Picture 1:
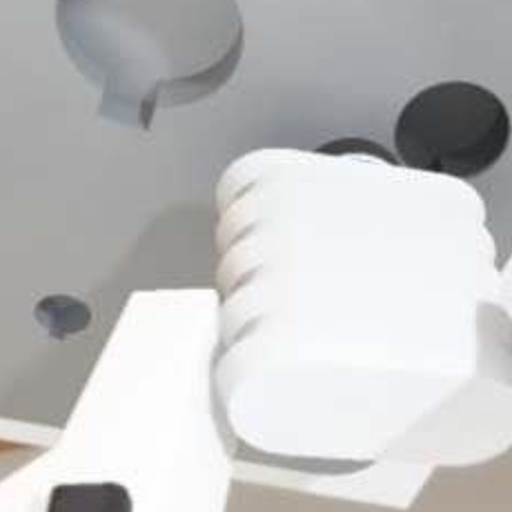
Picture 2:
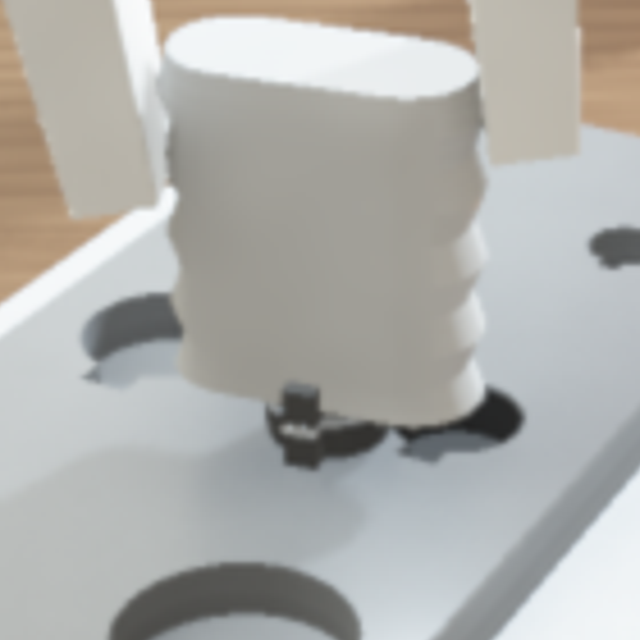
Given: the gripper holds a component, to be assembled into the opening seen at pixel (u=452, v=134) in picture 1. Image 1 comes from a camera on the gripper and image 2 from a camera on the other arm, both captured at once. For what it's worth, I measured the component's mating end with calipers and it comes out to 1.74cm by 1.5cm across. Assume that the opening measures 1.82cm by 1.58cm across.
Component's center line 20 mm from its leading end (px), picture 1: (363, 271)
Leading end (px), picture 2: (329, 427)
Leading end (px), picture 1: (351, 180)

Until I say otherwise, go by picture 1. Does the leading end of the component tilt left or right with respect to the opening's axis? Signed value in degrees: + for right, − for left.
0
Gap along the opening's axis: 1.4 mm
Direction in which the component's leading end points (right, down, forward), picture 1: [-0.18, -0.71, 0.68]

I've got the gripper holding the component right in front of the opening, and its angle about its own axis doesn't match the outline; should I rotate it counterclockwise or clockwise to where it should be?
Rotate it 10° clockwise.

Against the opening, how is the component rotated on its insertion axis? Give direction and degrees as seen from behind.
Anticlockwise 10°
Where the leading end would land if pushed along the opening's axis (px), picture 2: (330, 437)
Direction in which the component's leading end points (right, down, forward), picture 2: [0.00, 0.78, 0.62]
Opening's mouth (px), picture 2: (456, 416)

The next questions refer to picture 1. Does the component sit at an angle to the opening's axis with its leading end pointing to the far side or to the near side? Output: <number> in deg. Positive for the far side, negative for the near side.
0

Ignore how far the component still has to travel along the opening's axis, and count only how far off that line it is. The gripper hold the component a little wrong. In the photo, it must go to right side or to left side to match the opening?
Right side

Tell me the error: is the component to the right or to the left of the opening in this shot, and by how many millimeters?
To the left, 15.3 millimeters
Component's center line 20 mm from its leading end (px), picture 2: (326, 275)

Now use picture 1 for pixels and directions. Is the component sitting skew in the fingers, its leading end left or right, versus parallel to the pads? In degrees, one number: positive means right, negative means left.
-8
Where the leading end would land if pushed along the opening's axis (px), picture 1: (350, 175)
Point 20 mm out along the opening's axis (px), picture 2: (458, 266)

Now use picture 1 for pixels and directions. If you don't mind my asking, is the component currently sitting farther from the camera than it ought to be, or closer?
farther

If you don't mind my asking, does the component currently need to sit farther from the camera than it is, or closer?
closer
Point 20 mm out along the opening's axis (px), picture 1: (475, 220)

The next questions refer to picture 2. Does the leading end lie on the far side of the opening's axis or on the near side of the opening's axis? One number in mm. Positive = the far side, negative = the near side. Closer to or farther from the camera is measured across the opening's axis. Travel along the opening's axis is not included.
-4.7
